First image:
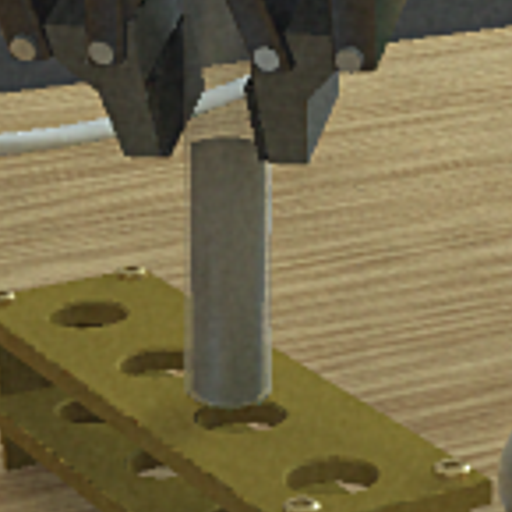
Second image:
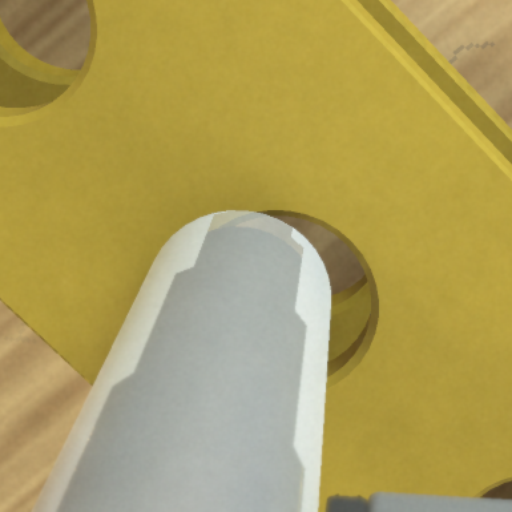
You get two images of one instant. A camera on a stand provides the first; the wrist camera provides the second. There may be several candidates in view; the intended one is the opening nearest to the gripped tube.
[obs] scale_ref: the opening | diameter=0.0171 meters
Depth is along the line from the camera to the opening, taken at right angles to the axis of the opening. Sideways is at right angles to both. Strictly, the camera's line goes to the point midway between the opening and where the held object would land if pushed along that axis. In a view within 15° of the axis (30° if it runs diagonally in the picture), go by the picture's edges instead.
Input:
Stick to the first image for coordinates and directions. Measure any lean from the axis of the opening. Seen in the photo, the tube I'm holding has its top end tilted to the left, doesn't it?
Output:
No
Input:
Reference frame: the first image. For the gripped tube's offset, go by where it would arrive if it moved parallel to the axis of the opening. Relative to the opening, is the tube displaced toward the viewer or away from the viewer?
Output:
Away from the viewer
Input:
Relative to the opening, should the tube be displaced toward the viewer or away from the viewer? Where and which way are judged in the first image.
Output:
Toward the viewer
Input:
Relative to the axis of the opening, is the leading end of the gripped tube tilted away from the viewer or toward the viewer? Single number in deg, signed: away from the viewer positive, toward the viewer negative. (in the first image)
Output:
+1
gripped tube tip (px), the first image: (227, 395)
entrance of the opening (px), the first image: (240, 415)
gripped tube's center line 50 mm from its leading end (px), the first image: (227, 146)
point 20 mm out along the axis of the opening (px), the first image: (235, 318)
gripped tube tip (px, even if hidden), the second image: (240, 294)
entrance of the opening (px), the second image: (279, 306)
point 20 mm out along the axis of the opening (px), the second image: (248, 390)
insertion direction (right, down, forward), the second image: [-0.01, -0.25, 0.97]
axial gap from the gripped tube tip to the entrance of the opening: 3.1 mm
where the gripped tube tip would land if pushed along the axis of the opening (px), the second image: (245, 283)
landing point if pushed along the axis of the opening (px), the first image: (228, 410)
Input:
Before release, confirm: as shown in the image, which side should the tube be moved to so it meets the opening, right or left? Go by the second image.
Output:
Right
